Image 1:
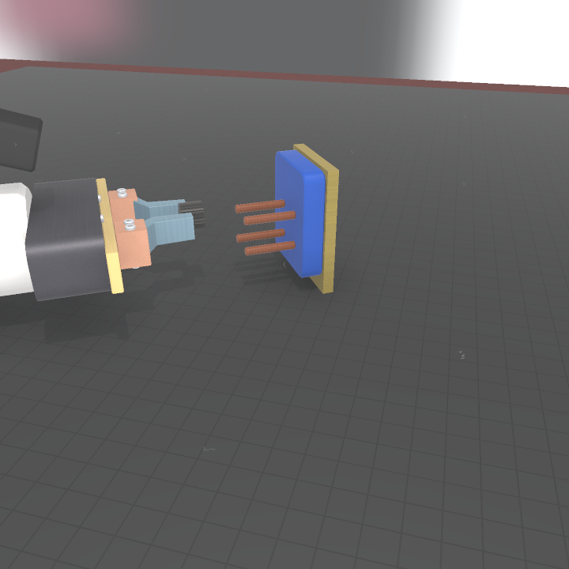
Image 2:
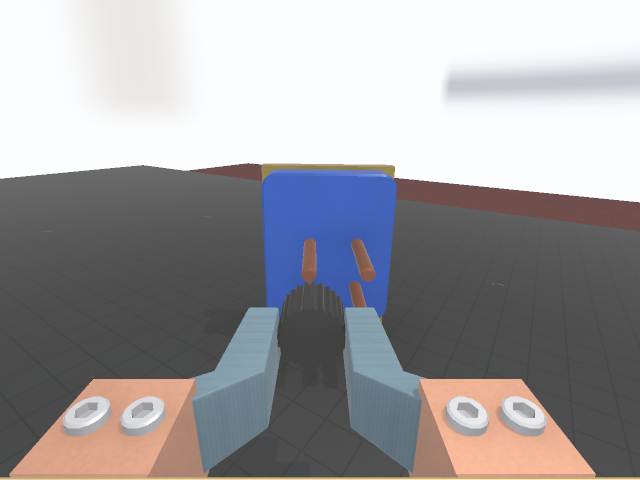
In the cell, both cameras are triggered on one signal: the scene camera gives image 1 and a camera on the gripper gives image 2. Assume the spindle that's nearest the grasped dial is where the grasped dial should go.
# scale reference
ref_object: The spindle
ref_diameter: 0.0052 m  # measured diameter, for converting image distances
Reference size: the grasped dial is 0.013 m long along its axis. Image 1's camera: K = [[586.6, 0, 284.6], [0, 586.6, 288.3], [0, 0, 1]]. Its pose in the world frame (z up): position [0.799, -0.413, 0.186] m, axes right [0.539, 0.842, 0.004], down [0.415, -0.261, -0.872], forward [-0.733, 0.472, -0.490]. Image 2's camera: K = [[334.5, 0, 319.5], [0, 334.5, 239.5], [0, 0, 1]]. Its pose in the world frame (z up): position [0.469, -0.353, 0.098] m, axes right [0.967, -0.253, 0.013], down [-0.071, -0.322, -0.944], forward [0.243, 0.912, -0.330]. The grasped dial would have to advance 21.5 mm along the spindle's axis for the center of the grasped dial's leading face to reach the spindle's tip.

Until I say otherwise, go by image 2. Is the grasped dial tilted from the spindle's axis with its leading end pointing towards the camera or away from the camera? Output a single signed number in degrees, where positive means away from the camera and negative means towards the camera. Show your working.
Leading end at [312, 309]
10 mm back along its center line: [312, 330]
If it were straight, that would be at [312, 330]
The difference has a component of 0.1 px away from the camera
At about 3.4 px/mm, that's 0.1 / 3.4 = 0.0 mm
Its rear end leans asin(0.0 / 10) = 0° that way
Answer: 0
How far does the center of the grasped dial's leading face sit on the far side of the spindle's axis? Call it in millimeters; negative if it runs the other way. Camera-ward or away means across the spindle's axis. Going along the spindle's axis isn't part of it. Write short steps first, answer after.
Image 2: leading end at [312, 309], spindle at [308, 275]
Image 1: leading end at [202, 214], spindle at [235, 209]
Let g be the gap along the axis, d the offset away from image 2's camera, and s the offset to the right in image 2
s ≈ 1.4 mm
In image 2 it looks 9.4 mm out along the axis: 0.43 g + 0.9 d - 0.01 s = 9.4
In image 1 it looks 20.7 mm out along the axis: 0.97 g + 0.09 d - 0.21 s = 20.7
Solving: g = 21.6 mm, d = 0.1 mm
Answer: 0.1
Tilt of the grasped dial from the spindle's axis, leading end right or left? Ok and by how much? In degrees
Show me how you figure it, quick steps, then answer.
Leading end at [312, 309]
10 mm back along its center line: [312, 330]
If it were straight, that would be at [312, 330]
The difference has a component of 0.7 px left
At about 3.98 px/mm, that's 0.7 / 3.98 = 0.2 mm
Its rear end leans asin(0.2 / 10) = 1° that way, so its leading end points right
Answer: 1 deg right
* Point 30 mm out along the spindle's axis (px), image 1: [188, 214]
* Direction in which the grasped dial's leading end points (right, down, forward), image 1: [0.95, -0.15, 0.27]
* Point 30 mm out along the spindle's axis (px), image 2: [307, 326]
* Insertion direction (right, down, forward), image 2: [-0.02, -0.33, 0.94]
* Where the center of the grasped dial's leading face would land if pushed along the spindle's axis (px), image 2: [313, 276]
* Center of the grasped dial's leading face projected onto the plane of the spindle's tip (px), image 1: [236, 210]
